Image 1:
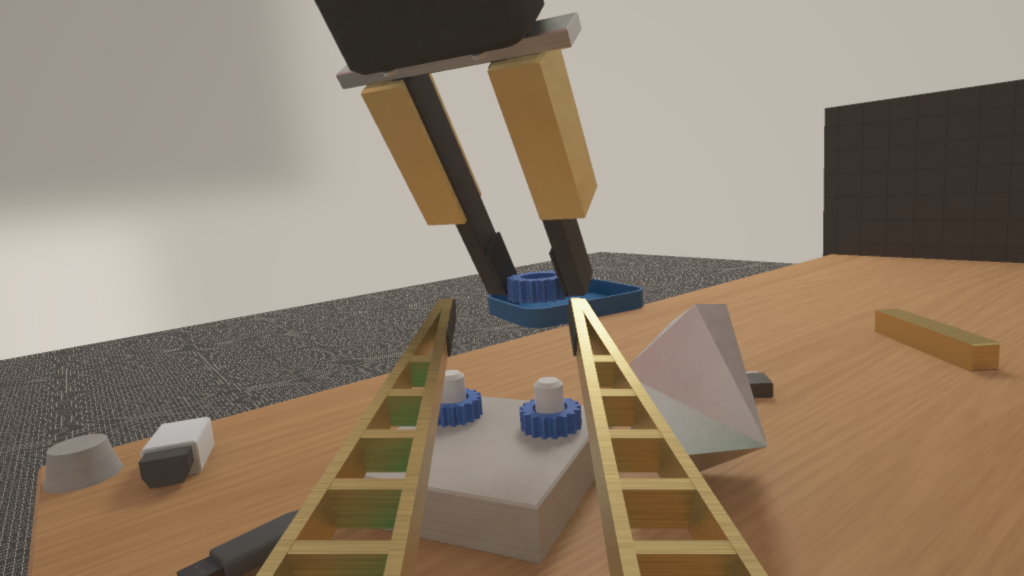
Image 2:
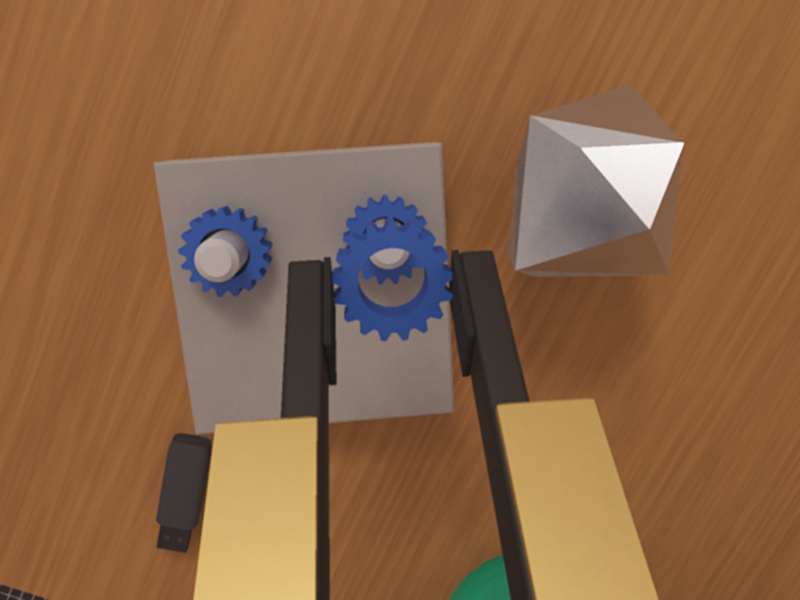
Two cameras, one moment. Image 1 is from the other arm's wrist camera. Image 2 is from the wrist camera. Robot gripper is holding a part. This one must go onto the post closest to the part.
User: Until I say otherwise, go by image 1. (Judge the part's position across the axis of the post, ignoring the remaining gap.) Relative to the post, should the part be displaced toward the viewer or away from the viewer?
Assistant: Toward the viewer
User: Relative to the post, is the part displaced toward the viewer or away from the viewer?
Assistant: Away from the viewer
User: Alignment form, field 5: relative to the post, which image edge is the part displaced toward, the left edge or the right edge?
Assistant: Left edge
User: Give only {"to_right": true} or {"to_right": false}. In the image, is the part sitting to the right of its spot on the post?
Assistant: {"to_right": false}
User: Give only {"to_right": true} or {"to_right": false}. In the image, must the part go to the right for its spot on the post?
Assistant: {"to_right": true}
